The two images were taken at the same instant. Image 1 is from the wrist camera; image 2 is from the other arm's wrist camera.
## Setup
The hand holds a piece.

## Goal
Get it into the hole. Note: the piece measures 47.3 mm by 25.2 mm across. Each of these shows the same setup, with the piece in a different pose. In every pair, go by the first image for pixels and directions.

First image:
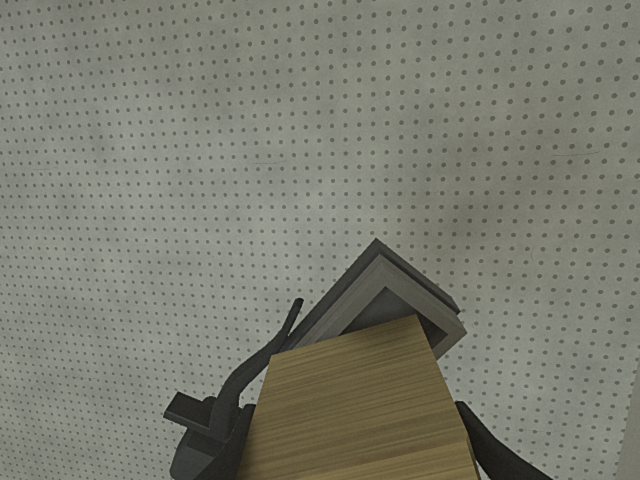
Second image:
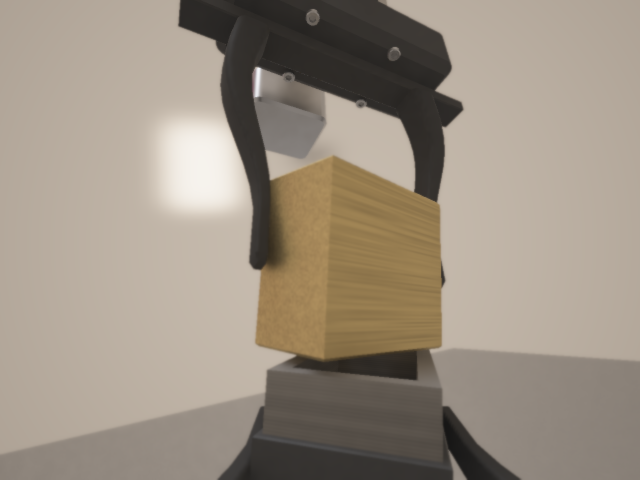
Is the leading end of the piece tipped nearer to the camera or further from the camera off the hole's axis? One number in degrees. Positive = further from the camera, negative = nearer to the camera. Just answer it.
1
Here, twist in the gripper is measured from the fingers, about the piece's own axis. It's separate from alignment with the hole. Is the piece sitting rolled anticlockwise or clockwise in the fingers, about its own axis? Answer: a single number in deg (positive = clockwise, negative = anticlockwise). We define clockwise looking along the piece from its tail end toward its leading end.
-19
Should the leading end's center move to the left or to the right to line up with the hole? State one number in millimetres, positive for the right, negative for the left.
4
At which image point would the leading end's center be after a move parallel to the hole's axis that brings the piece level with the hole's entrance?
[353, 361]

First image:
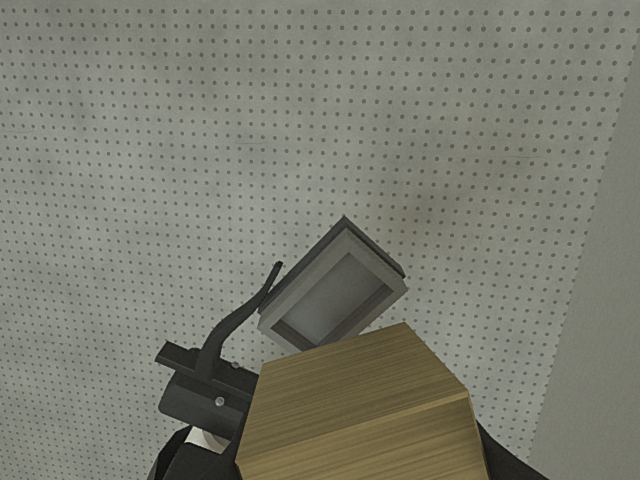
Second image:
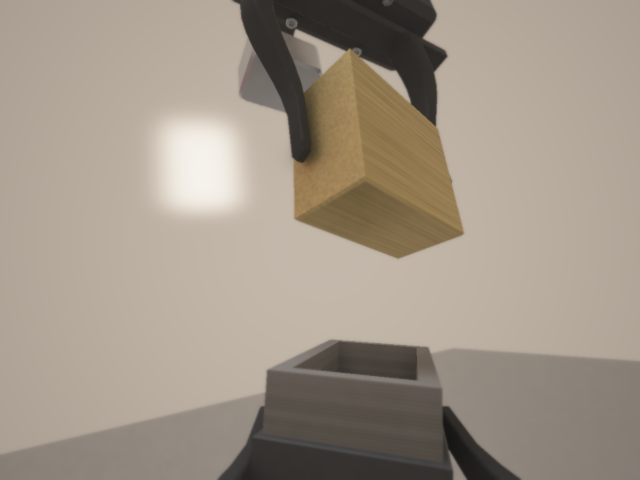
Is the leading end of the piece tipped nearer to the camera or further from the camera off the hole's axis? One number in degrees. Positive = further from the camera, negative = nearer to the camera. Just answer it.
16
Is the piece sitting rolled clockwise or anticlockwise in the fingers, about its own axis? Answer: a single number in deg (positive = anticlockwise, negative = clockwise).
15
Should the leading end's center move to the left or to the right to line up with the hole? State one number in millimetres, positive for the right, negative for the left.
-3
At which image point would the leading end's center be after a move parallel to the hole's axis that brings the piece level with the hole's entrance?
[338, 315]

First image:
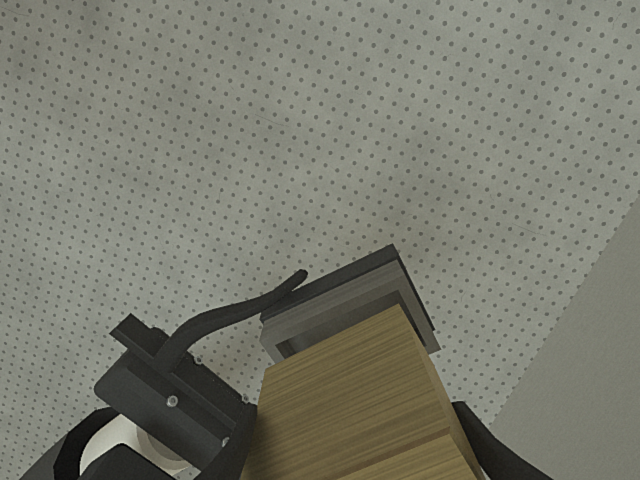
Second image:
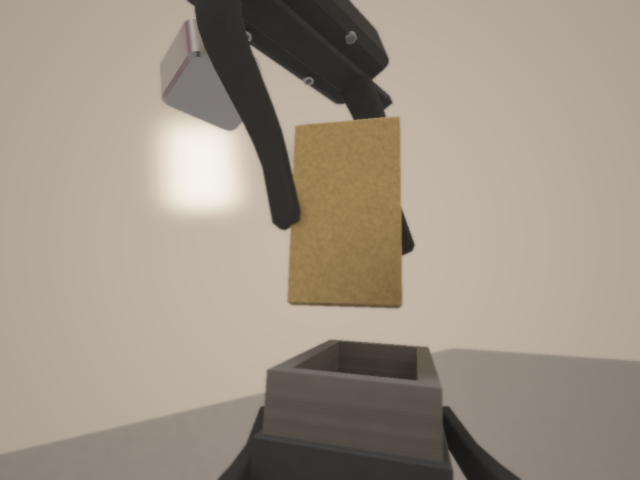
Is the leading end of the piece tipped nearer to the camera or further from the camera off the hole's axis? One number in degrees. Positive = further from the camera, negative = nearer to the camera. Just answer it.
1
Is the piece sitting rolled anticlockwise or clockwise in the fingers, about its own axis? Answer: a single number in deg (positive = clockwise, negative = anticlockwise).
-30
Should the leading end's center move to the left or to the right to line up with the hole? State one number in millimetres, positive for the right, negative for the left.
1
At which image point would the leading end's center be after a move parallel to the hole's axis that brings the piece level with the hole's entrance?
[346, 338]

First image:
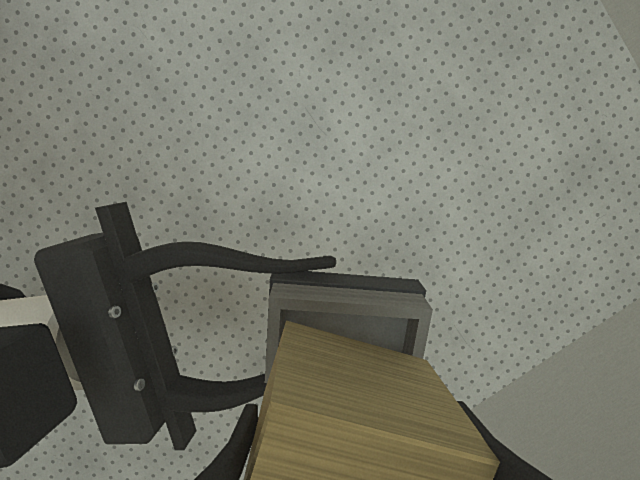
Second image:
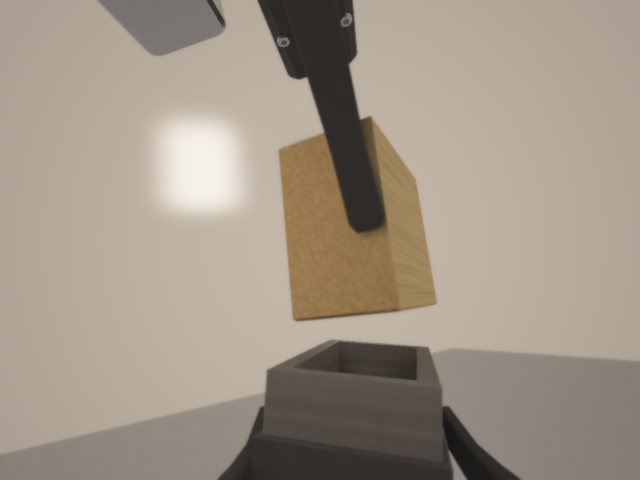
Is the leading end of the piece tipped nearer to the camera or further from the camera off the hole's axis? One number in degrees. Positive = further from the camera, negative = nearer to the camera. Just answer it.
9
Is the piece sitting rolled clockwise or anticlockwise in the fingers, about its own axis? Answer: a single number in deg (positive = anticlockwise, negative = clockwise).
-18
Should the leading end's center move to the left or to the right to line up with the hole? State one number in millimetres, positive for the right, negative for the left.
1
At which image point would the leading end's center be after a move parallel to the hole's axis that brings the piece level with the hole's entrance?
[342, 353]
